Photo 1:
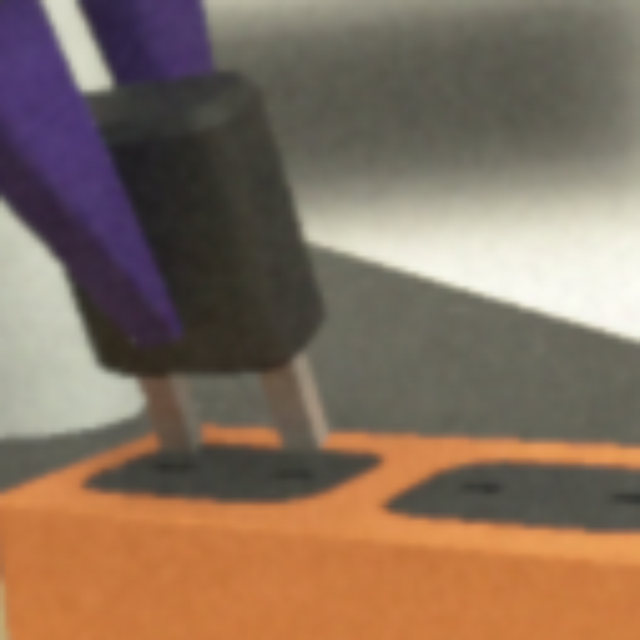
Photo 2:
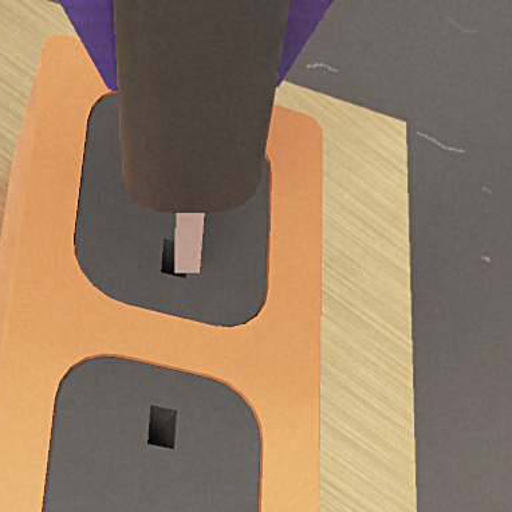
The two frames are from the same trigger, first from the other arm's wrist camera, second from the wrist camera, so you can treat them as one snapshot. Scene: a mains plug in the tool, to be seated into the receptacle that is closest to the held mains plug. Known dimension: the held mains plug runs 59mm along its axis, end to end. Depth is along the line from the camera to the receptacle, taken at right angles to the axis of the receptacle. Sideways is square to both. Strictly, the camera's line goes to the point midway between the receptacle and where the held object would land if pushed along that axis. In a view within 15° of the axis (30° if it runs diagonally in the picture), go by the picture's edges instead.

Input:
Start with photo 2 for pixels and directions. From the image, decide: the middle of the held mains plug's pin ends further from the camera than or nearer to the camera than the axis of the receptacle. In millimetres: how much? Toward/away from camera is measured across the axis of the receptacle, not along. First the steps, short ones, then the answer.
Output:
Photo 2: leading end at x=186, y=203, receptacle at x=178, y=204
Photo 1: leading end at x=244, y=446, receptacle at x=231, y=470
Let g be the gap along the axis, d the offset away from photo 2's camera, and s the offset to the right in photo 2
s ≈ 1.0 mm
In photo 2 it looks 0.8 mm out along the axis: 0.67 g + 0.74 d = 0.8
In photo 1 it looks 3.7 mm out along the axis: 0.97 g + 0.19 d + 0.13 s = 3.7
Solving: g = 4.2 mm, d = -2.7 mm
=> 2.7 mm nearer
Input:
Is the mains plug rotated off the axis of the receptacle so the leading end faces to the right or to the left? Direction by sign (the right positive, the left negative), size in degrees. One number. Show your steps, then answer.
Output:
Leading end at x=186, y=203
30 mm back along its center line: x=194, y=52
If it were straight, that would be at x=266, y=69
The difference has a component of 71.7 px to the left
At about 7.46 px/mm, that's 71.7 / 7.46 = 9.6 mm
Its top leans asin(9.6 / 30) = 19° that way, so its leading end points to the right
=> 19
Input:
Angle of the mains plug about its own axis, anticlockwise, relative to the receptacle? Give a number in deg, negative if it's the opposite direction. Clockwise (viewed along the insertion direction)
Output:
4
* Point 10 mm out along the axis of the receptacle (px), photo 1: x=225, y=409
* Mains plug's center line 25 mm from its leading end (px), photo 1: x=199, y=308
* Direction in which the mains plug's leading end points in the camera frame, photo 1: [0.32, 0.85, 0.41]
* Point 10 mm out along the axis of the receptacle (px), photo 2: x=200, y=167
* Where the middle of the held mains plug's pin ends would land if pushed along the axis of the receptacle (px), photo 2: x=177, y=218
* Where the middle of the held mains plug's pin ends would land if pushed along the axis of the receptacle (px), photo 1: x=246, y=472
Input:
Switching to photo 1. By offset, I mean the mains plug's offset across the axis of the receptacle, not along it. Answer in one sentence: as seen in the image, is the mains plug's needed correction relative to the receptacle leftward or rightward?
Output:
Its needed correction is leftward.
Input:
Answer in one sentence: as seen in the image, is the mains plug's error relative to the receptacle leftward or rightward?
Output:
Its error is rightward.
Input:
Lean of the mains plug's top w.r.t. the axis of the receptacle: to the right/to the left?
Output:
Left
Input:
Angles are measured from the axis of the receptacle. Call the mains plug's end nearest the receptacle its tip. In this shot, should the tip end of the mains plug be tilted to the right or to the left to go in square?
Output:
It should be tilted to the left.
